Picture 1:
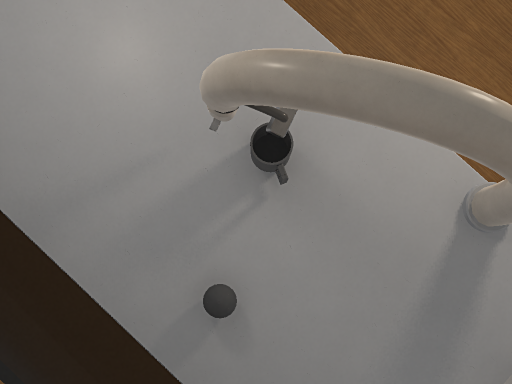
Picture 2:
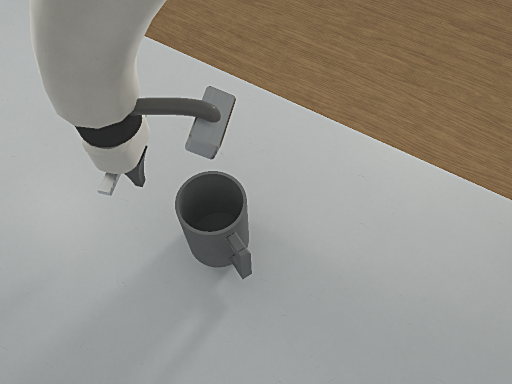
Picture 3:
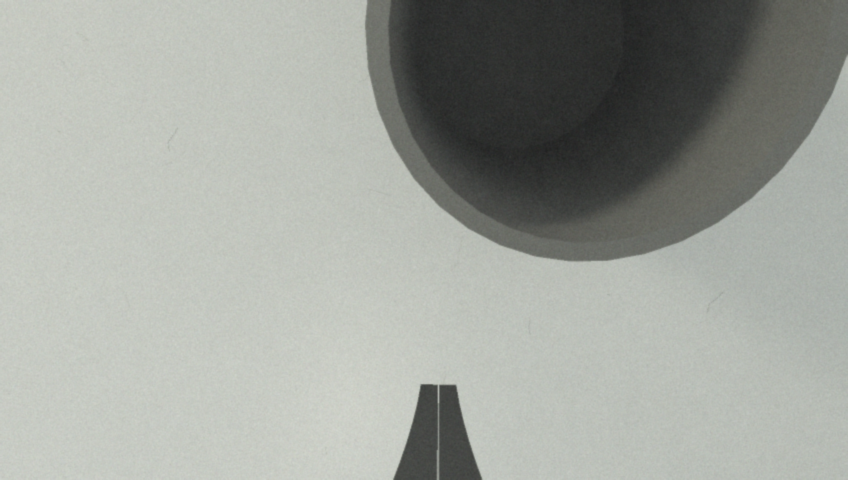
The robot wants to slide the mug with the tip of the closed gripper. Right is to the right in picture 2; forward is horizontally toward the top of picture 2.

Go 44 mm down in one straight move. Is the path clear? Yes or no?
Yes
